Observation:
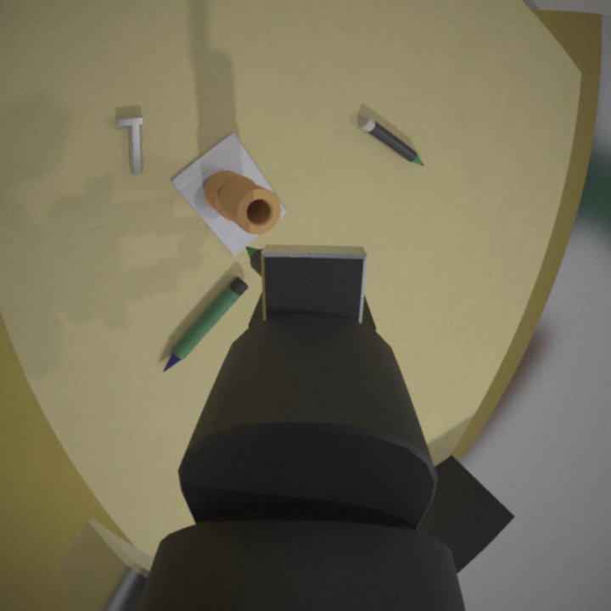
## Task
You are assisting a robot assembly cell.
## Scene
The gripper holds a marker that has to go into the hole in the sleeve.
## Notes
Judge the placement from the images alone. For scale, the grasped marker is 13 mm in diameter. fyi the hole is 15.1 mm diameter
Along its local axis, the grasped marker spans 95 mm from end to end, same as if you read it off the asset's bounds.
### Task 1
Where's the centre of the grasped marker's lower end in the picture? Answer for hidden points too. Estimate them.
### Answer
[246, 247]
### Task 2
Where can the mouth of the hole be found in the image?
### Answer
[259, 212]
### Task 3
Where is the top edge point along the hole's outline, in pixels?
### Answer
[258, 199]
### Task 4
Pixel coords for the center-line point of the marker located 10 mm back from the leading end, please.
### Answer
[253, 253]
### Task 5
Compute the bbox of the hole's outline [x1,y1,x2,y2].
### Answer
[247, 199, 271, 224]
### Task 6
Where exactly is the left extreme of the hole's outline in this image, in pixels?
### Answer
[247, 214]
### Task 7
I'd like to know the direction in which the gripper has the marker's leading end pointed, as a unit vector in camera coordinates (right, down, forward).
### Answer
[-0.50, -0.46, 0.73]
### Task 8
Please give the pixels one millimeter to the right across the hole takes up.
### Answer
1.6
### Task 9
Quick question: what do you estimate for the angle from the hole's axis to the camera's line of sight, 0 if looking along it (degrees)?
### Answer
26
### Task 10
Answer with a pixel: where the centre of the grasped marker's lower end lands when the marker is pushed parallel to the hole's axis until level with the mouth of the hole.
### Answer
[246, 247]
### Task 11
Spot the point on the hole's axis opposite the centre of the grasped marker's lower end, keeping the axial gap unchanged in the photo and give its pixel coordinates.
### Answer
[259, 212]
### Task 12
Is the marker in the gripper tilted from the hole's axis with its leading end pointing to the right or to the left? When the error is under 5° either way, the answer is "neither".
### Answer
neither
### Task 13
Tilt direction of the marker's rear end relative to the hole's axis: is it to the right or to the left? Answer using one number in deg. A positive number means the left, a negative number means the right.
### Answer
-1
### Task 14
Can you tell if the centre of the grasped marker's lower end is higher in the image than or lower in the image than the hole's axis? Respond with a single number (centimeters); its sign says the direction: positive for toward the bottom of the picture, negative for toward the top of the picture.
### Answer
2.00
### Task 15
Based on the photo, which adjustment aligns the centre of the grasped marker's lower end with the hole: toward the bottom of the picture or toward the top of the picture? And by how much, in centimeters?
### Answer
2.00 cm up
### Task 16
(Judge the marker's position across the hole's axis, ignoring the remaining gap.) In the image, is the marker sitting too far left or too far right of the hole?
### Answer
Left
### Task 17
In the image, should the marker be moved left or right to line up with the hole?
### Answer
Right
